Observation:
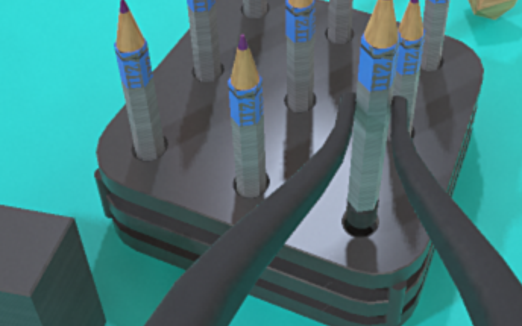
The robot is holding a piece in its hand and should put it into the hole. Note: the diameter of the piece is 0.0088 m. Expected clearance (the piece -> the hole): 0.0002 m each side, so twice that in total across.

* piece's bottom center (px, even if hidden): (361, 215)
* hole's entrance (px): (360, 221)
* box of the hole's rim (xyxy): [344, 207, 376, 235]
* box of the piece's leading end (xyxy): [349, 204, 373, 226]
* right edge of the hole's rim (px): (376, 222)
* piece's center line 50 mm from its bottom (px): (374, 101)
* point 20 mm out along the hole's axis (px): (363, 178)
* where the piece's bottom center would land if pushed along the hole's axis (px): (359, 230)
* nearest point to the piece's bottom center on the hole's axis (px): (361, 206)

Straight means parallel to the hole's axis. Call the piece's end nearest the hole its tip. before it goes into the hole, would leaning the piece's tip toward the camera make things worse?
no

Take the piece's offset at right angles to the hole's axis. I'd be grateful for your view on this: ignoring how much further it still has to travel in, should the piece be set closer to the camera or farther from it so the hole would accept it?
farther

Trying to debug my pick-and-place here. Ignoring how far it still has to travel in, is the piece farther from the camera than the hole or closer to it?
Closer

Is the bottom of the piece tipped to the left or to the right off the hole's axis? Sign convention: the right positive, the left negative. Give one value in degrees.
-1

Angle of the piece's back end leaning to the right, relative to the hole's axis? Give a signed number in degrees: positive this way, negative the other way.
1
